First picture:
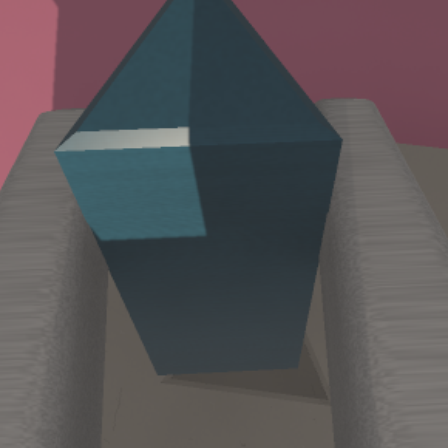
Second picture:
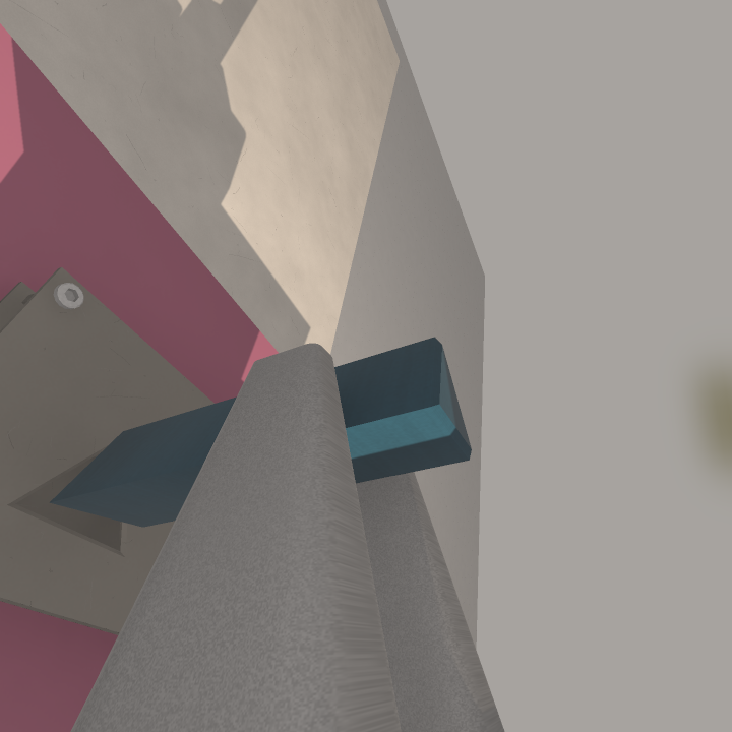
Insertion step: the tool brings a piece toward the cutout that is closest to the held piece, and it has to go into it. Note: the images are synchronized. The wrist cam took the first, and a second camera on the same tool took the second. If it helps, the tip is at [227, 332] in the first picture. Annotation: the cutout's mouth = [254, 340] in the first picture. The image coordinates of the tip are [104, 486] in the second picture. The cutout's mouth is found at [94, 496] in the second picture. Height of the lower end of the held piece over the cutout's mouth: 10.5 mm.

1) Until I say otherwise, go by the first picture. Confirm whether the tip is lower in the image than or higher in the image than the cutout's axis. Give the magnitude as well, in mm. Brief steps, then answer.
Tip at [227, 332], cutout at [254, 340]
Gap along the axis ≈ 10.5 mm
Pushed straight in, it lands at [229, 336]
Its miss has a component of 4.6 px up in the image
Scale that way ≈ 5.27 px/mm
Offset = 4.6 / 5.27 = 0.9 mm
Answer: higher, 0.9 mm
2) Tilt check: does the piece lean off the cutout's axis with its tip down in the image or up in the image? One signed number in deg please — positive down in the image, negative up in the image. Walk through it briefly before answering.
Tip at [227, 332]
50 mm back along its center line: [215, 229]
If it were straight, that would be at [207, 304]
The difference has a component of 76.1 px up in the image
At about 7.8 px/mm, that's 76.1 / 7.8 = 9.8 mm
Its rear end leans asin(9.8 / 50) = 11° that way, so its tip points down in the image
Answer: 11
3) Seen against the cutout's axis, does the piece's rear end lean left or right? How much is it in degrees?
right, 1°
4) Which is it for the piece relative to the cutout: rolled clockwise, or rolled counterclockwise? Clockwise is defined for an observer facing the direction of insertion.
counterclockwise
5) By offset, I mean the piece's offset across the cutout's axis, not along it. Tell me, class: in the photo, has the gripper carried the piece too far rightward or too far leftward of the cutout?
It has carried it too far leftward.
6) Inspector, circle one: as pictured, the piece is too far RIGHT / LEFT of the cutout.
Left
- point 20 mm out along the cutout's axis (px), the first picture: [253, 333]
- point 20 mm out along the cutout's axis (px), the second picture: [145, 497]
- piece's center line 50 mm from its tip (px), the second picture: [275, 443]
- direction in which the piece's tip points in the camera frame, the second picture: [-0.91, 0.27, 0.33]
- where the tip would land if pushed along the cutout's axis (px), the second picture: [78, 486]
